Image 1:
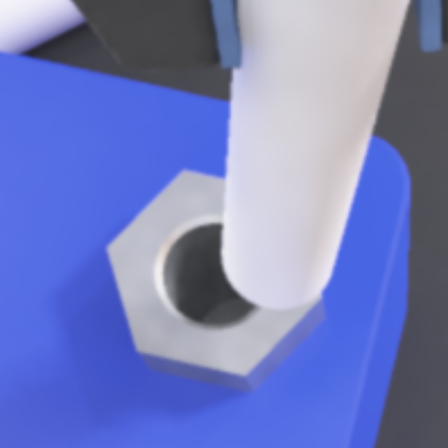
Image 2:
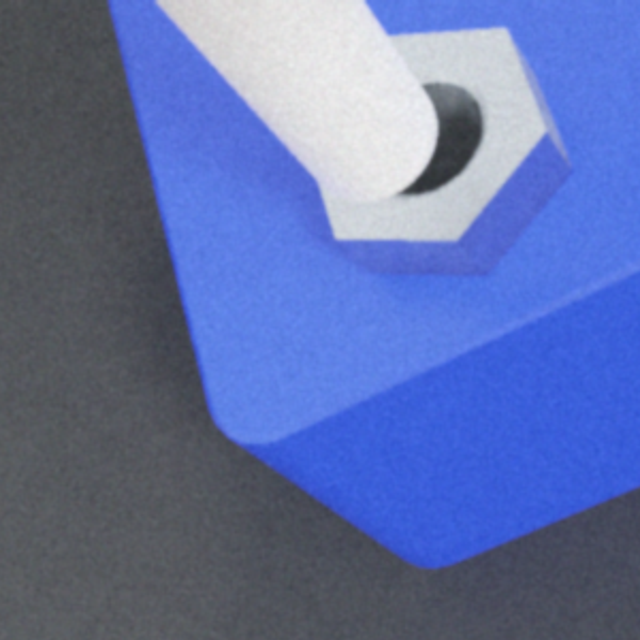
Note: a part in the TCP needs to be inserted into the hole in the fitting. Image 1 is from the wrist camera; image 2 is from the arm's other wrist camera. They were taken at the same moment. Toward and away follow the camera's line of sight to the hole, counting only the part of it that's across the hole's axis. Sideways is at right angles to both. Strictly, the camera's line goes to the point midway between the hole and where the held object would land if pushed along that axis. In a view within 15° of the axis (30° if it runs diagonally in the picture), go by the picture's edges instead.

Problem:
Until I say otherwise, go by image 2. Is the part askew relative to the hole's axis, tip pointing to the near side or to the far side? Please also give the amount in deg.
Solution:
8° to the far side
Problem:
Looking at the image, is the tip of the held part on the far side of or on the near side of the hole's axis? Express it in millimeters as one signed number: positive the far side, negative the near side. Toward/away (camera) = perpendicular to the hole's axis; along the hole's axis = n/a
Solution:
-7
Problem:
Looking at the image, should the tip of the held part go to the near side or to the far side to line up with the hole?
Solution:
far side
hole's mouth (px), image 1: (214, 272)
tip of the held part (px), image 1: (277, 256)
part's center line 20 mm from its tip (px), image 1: (295, 153)
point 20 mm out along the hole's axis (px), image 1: (181, 189)
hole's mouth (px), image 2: (420, 134)
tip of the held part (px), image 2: (371, 138)
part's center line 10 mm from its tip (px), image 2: (323, 76)
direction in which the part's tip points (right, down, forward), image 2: [0.42, 0.20, 0.89]
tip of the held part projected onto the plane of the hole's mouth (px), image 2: (435, 214)
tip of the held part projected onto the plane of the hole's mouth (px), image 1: (288, 299)
